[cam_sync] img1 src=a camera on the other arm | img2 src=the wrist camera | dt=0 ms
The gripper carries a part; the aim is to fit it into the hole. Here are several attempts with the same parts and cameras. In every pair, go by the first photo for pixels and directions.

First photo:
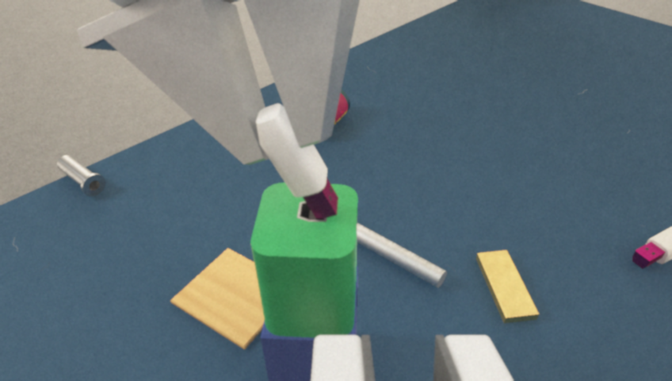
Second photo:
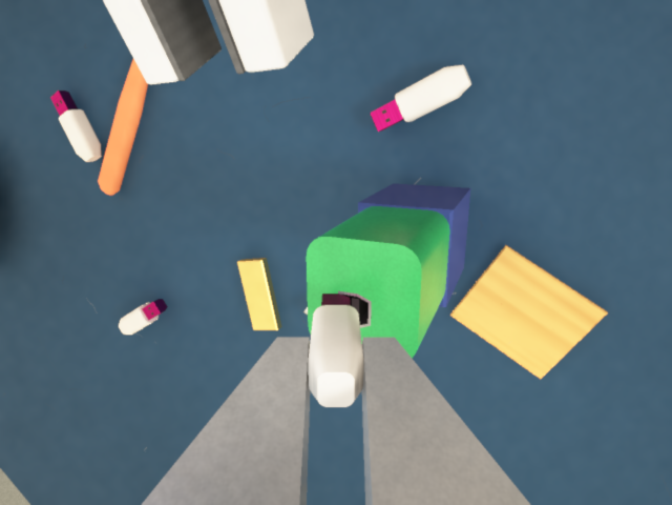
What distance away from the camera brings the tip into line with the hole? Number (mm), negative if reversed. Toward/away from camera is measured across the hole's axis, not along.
1.5
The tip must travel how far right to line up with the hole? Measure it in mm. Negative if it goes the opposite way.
-4.5
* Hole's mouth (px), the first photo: (313, 210)

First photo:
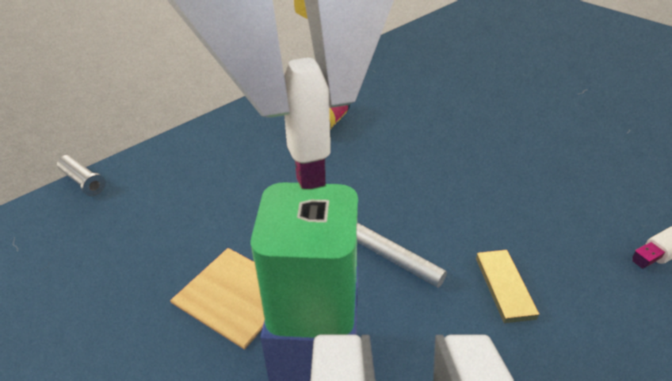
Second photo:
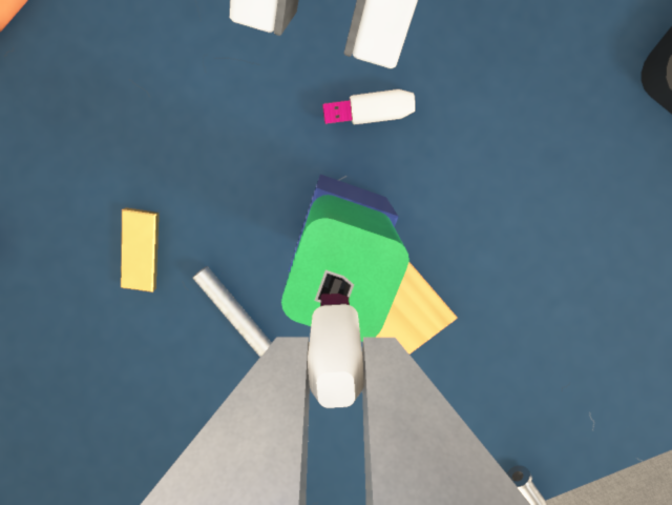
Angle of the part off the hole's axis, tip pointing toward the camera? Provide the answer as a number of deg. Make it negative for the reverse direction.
0.0
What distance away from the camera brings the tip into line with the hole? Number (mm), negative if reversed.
-0.1
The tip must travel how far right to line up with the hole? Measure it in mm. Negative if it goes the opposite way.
0.3
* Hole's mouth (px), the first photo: (313, 210)

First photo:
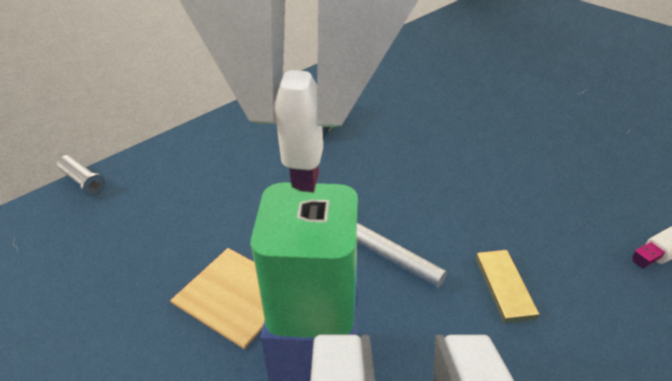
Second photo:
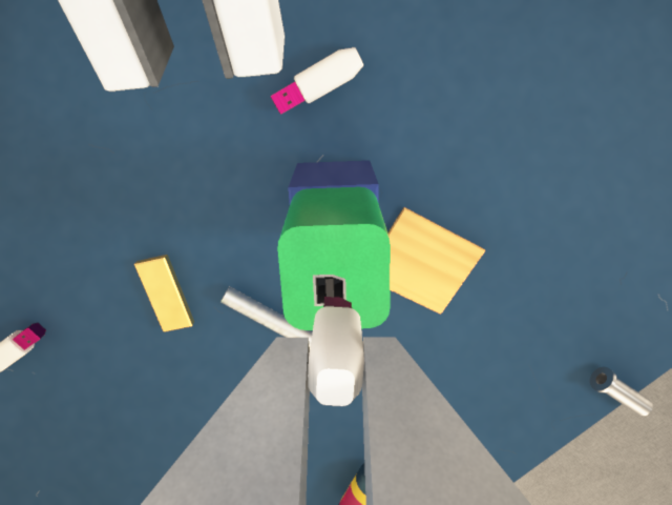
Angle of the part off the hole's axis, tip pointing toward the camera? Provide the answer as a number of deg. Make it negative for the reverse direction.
-8.6
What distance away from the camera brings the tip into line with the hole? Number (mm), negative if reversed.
-1.0
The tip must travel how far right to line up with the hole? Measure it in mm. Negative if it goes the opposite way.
2.0
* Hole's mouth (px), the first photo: (313, 210)

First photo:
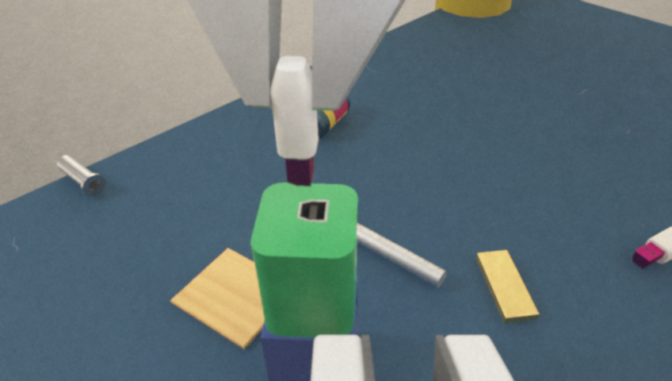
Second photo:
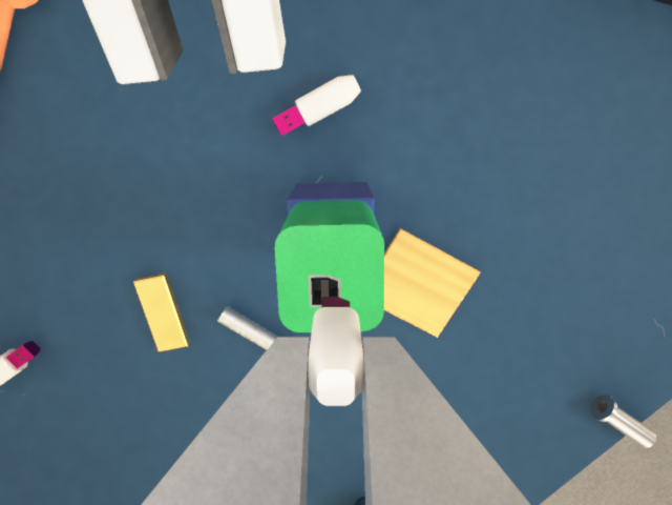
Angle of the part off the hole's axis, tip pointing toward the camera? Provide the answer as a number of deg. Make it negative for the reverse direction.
-2.2
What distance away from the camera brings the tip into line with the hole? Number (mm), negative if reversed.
-1.2
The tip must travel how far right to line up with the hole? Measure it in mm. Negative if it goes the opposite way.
3.1
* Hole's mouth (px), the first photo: (313, 210)

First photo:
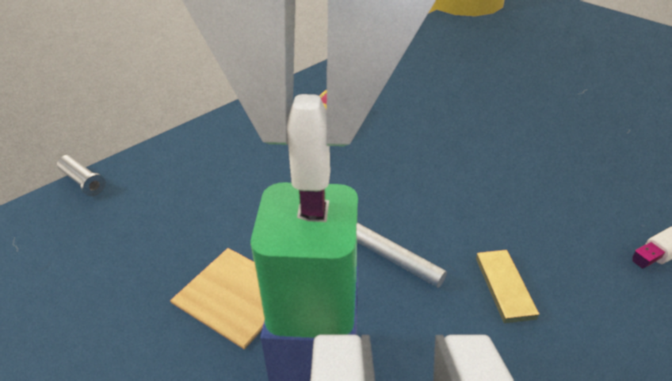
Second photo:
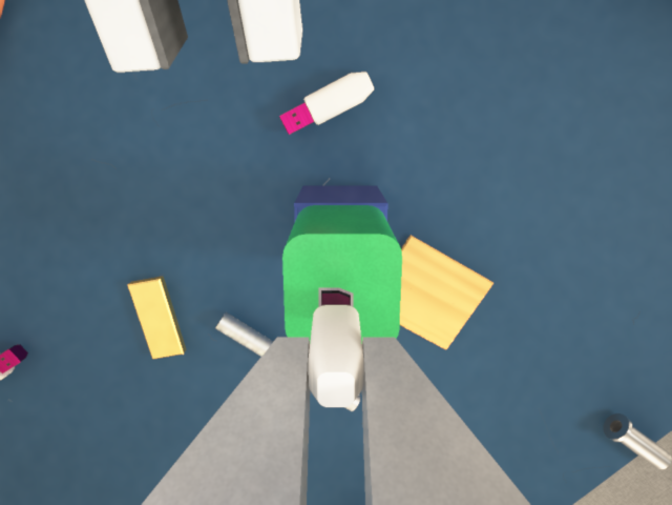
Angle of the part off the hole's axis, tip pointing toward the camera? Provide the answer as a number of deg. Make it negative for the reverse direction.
0.0
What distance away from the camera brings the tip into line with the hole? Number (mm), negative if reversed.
0.0
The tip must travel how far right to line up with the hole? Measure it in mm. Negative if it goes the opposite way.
0.0
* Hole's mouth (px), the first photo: (313, 210)

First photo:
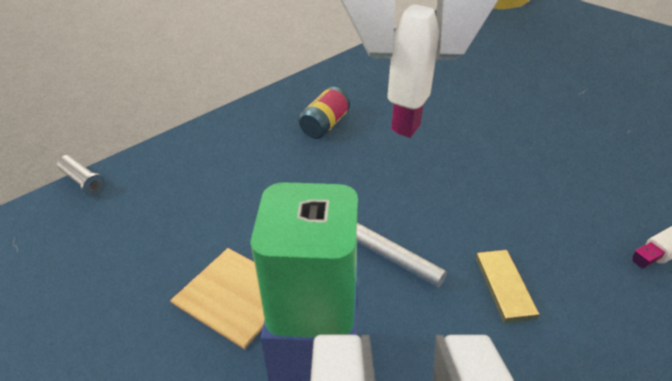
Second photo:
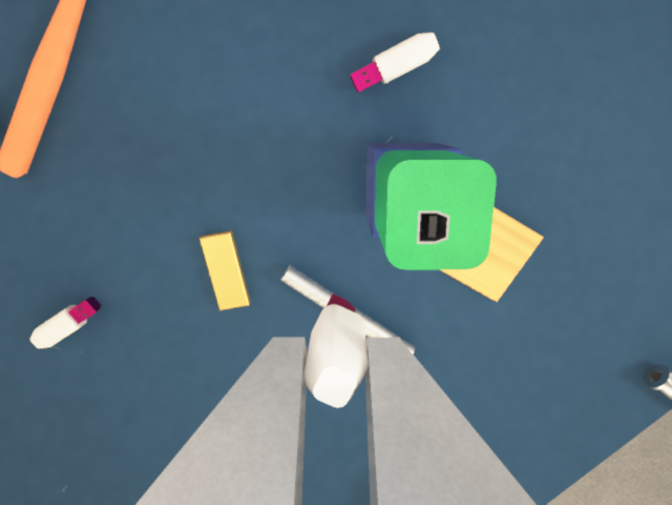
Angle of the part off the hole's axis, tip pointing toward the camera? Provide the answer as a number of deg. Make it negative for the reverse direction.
-2.7
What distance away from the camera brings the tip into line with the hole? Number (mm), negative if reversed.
-18.0
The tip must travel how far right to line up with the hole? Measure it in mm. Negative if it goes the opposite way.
-28.7
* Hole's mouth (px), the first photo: (313, 210)
